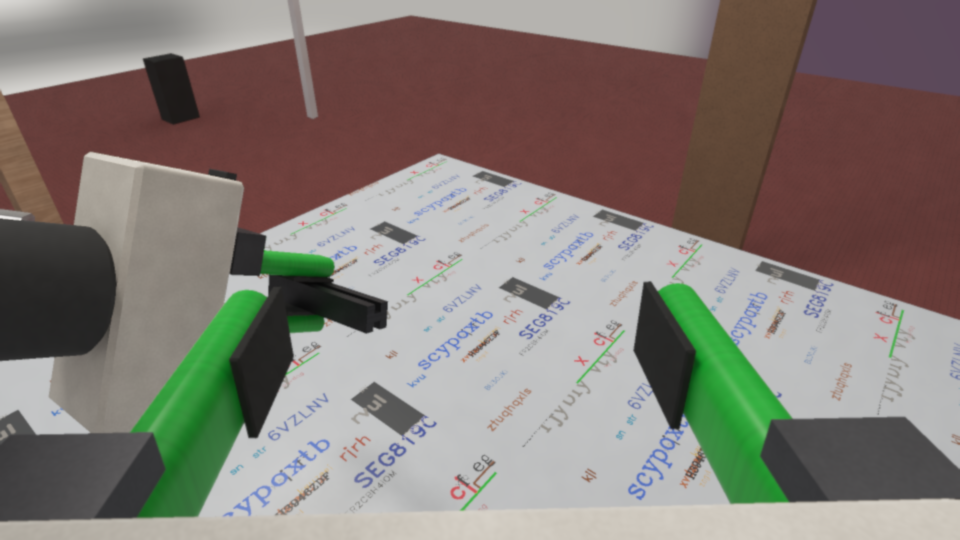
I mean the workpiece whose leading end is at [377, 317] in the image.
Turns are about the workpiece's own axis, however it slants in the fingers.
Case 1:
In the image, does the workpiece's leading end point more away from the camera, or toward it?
Toward
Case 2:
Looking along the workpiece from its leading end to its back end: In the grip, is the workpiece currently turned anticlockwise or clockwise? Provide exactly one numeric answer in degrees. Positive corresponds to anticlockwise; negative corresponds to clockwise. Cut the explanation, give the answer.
10
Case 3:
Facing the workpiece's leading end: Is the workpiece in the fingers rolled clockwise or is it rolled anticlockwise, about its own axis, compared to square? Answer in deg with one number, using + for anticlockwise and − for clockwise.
10
